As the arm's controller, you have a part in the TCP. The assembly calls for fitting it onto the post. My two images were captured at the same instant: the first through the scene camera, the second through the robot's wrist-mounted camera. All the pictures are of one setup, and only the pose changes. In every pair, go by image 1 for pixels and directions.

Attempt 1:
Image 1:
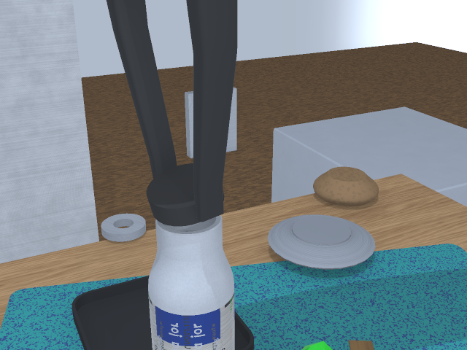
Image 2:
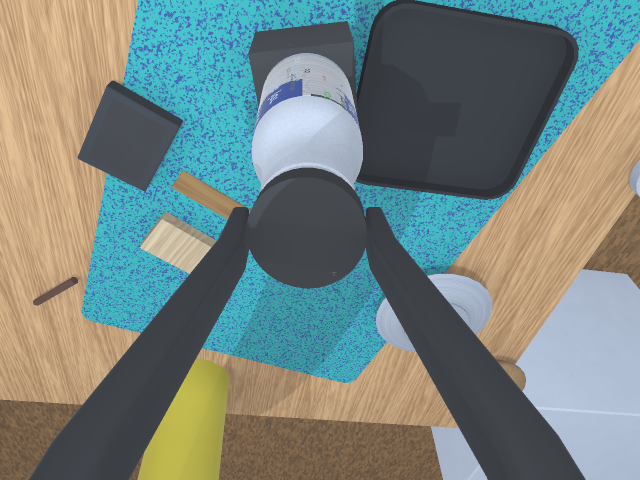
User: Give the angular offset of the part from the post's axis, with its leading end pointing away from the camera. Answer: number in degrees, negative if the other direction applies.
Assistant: 11
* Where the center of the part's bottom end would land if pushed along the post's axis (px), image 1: x=188, y=218
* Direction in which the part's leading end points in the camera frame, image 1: [0.18, 0.81, 0.56]

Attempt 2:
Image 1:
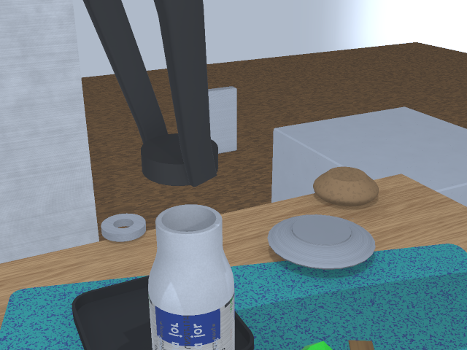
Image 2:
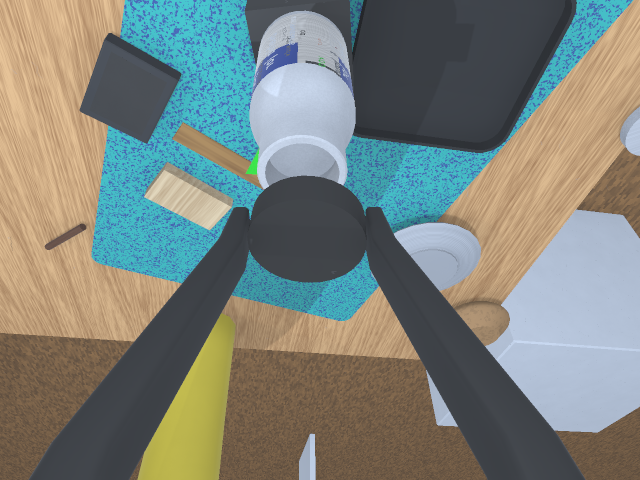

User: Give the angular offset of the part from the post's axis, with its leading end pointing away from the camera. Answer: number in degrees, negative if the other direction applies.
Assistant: 3
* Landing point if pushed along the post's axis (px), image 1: x=182, y=218
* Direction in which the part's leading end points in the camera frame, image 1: [-0.01, 0.90, 0.44]
